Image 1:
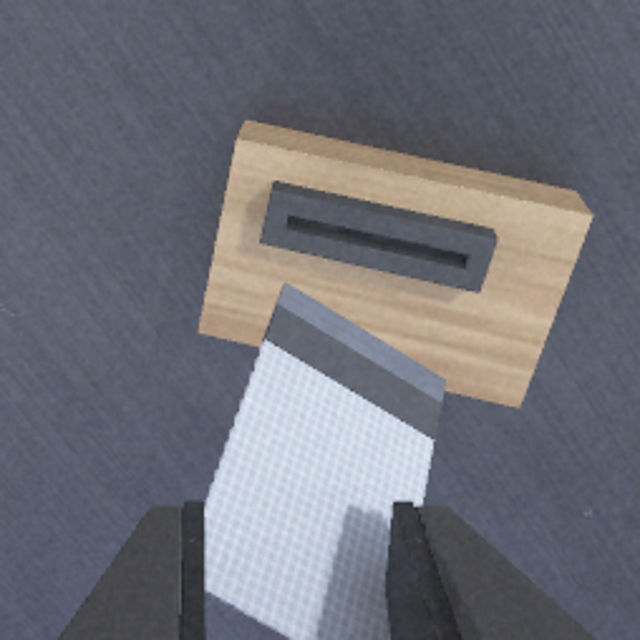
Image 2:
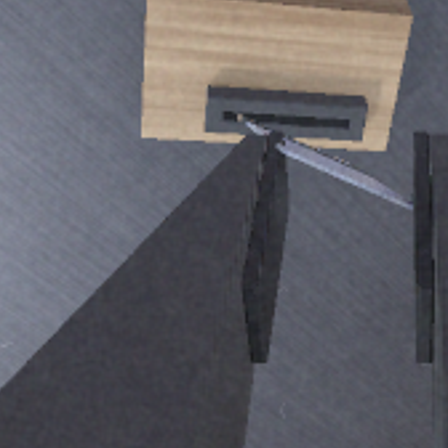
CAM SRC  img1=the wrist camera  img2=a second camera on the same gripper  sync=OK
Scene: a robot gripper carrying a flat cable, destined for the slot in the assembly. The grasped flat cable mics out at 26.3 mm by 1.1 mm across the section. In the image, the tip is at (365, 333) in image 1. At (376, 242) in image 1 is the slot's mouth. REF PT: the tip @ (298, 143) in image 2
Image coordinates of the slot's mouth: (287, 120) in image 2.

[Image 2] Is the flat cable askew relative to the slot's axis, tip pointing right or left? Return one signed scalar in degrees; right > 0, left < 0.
-11
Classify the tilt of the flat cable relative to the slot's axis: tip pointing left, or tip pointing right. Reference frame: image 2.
left
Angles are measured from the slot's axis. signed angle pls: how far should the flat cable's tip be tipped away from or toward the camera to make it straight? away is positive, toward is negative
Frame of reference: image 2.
-23°
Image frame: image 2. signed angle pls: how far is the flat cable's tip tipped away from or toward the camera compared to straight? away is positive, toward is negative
+23°
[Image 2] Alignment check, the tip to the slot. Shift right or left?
left
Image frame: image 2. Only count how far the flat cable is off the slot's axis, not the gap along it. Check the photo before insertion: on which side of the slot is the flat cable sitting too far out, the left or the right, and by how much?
The right, 1.6 mm
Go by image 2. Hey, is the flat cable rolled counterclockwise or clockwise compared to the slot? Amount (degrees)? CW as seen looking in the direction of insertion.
clockwise, 23°
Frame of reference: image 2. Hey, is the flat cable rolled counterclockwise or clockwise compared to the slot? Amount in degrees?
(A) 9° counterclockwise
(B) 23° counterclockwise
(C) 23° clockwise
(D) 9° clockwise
C
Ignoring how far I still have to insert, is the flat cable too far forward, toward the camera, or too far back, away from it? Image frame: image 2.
It's too far forward.
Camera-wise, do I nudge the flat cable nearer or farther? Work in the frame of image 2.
farther
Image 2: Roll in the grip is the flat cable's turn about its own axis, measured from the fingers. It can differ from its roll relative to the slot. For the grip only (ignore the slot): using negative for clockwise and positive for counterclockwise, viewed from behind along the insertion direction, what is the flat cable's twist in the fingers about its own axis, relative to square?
-27°
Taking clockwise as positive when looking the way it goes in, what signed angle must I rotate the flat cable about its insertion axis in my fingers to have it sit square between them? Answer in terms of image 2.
-27°
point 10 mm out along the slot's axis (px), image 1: (377, 268)
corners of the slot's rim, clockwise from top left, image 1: (288, 215), (468, 256), (464, 269), (285, 229)
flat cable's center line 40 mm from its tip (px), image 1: (290, 614)
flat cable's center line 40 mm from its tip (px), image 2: (355, 182)
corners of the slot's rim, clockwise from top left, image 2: (222, 112), (350, 120), (349, 128), (222, 121)
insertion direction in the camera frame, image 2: [-0.16, -0.56, 0.81]
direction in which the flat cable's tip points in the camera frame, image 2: [-0.32, -0.16, 0.93]
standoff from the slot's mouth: 18.3 mm
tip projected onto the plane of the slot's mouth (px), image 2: (291, 96)
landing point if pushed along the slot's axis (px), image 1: (364, 278)
